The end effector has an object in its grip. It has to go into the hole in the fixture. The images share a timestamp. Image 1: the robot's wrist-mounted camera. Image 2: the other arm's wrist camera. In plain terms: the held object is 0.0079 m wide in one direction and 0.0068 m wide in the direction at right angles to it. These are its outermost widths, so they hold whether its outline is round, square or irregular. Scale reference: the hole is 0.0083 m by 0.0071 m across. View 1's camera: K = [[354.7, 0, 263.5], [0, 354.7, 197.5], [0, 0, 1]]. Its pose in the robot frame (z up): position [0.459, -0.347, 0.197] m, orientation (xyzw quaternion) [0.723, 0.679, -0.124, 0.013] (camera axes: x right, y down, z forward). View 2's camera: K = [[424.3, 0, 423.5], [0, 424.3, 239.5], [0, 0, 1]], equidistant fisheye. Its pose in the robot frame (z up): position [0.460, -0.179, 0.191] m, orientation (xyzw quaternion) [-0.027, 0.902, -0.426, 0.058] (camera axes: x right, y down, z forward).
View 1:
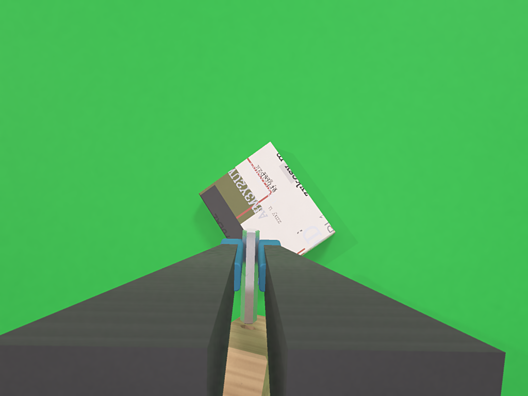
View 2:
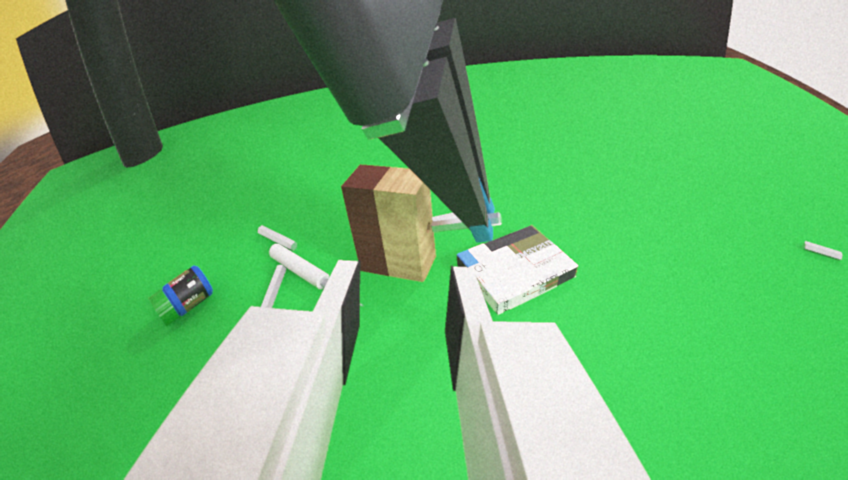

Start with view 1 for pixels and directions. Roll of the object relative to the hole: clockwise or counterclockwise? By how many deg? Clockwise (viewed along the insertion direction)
Hard to tell from this view: probably between 4° counterclockwise and 33° counterclockwise. I'd look again from closer, or from another side.

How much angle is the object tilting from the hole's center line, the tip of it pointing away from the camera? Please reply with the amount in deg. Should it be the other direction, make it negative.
+13

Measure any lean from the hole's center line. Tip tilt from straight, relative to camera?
13° away from the camera.

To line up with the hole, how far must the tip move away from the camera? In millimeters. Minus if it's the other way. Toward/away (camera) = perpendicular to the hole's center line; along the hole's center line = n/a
+0.8

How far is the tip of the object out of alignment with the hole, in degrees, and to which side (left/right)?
8 degrees, right
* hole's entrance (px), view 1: (247, 327)
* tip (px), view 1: (248, 321)
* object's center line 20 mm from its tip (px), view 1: (249, 280)
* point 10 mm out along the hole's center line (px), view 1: (251, 305)
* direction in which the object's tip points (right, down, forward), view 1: [-0.03, 0.99, 0.11]
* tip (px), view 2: (433, 227)
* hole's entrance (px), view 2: (428, 227)
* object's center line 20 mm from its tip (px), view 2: (463, 223)
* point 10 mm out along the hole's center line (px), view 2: (443, 229)
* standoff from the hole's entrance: 3.0 mm
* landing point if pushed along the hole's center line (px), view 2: (428, 226)
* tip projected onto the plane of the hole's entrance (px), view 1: (247, 327)
